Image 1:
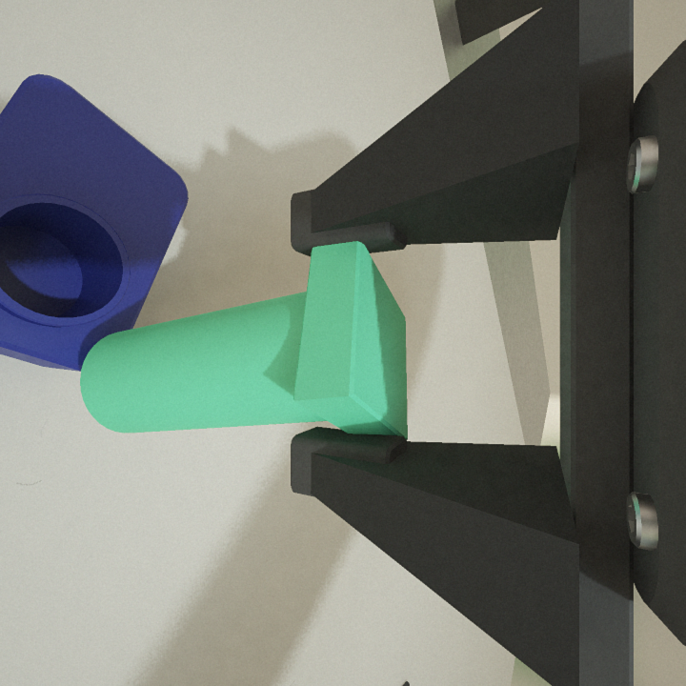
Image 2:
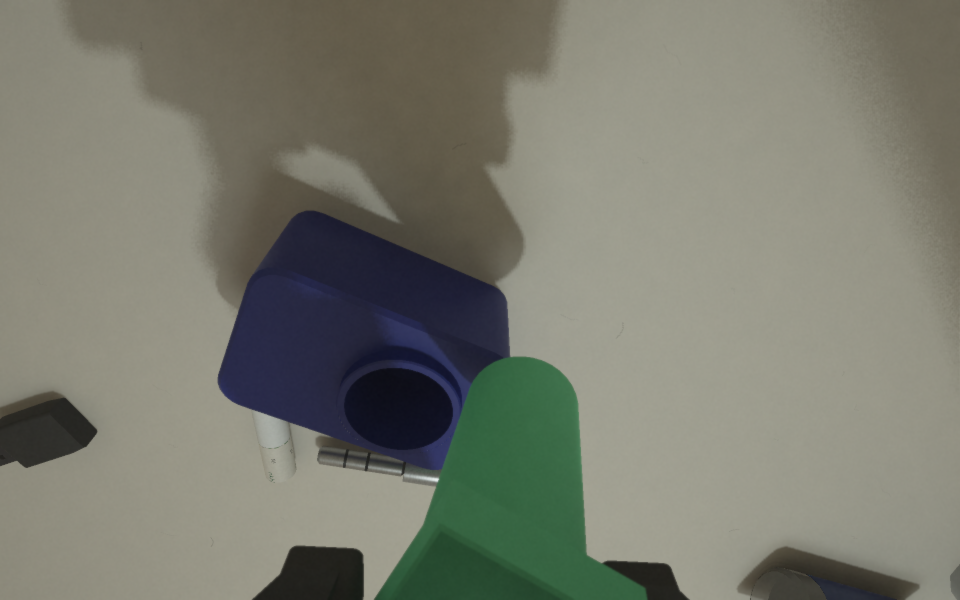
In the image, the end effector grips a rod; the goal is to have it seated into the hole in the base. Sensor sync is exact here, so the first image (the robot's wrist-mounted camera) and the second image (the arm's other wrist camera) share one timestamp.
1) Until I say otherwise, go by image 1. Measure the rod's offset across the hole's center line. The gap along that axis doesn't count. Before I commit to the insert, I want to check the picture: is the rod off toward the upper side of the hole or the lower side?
It's off toward the lower side in the picture.
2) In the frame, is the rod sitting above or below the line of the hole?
Below
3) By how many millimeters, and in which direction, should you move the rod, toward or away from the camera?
7.8 mm toward the camera
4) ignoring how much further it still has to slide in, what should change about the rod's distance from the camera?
make it closer
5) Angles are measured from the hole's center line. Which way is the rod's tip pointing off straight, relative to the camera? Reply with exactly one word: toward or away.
toward
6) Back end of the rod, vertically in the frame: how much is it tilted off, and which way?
5.9°, up
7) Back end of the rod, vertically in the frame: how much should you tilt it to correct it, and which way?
5.9°, down
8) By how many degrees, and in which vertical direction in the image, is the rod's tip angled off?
5.9° down
